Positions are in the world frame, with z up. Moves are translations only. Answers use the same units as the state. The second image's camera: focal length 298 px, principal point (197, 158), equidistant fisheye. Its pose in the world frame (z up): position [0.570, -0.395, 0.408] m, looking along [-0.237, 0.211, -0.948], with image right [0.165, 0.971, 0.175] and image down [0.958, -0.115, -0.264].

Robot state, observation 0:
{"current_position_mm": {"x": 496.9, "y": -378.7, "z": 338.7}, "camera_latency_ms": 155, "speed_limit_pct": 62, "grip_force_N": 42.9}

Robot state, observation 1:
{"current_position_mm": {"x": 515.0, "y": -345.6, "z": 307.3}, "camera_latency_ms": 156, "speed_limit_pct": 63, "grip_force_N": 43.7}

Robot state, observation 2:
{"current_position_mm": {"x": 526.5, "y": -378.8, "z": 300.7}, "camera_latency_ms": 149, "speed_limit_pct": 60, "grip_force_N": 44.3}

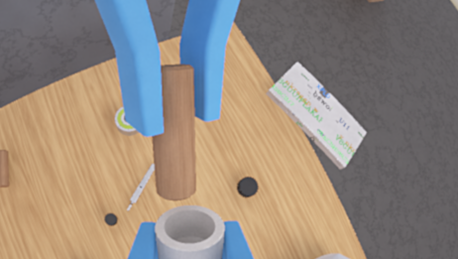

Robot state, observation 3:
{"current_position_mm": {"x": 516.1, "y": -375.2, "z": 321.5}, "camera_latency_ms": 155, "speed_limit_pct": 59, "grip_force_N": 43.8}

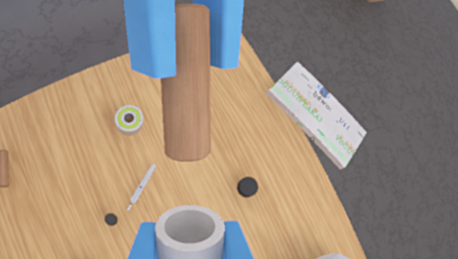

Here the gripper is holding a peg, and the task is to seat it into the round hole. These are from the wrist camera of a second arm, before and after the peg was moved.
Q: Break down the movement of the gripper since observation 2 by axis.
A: {"x": -10.4, "y": 3.6, "z": 20.8}
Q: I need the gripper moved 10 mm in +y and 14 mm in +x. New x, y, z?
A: {"x": 530.1, "y": -365.2, "z": 321.5}
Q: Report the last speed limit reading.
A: 59%
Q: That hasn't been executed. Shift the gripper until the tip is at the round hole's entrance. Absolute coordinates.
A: {"x": 541.4, "y": -376.0, "z": 304.2}
